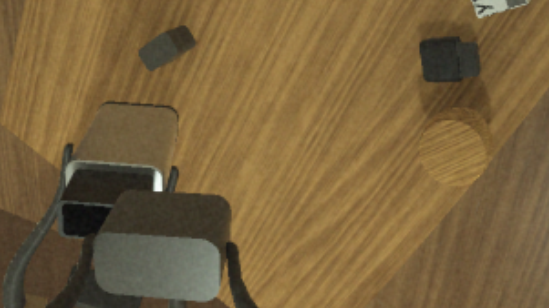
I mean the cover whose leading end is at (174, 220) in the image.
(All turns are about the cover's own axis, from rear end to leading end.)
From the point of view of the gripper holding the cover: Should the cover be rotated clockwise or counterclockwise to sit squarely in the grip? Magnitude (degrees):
clockwise, 5.2°

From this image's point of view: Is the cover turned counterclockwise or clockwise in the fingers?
counterclockwise

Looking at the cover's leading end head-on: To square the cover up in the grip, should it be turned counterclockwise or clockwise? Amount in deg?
counterclockwise, 5.2°
